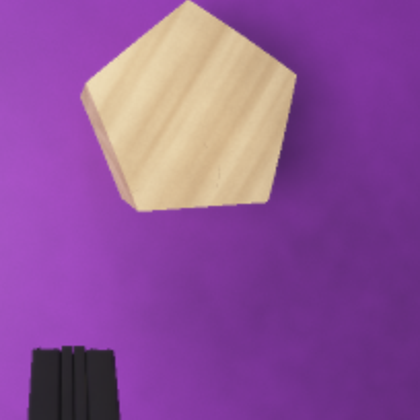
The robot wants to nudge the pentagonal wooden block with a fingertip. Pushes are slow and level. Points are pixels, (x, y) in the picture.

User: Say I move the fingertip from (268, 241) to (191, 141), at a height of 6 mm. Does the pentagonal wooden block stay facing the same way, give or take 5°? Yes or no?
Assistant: Yes
